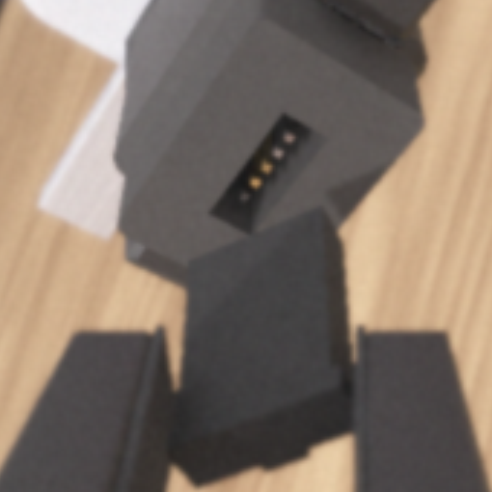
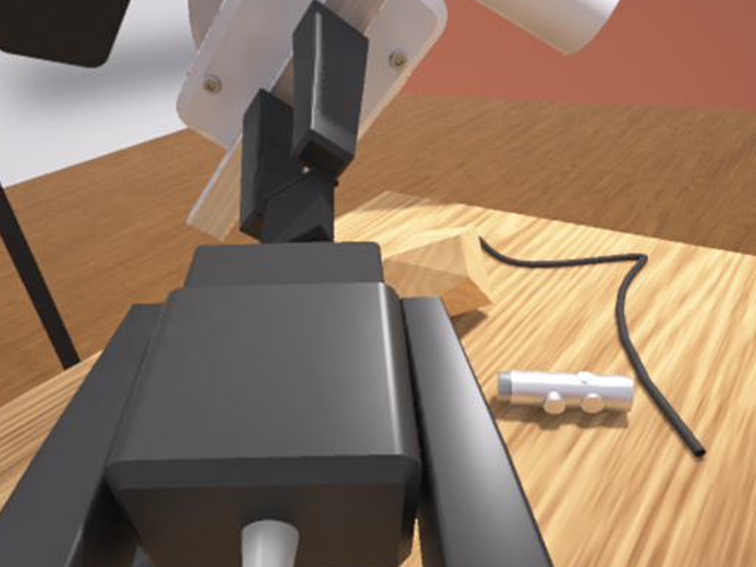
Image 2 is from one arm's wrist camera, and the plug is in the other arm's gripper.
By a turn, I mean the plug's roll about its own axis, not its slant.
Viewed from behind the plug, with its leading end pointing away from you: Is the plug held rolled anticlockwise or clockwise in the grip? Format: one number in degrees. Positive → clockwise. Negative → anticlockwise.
-24
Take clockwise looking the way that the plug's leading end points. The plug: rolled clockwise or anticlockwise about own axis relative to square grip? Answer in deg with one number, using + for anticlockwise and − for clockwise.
24
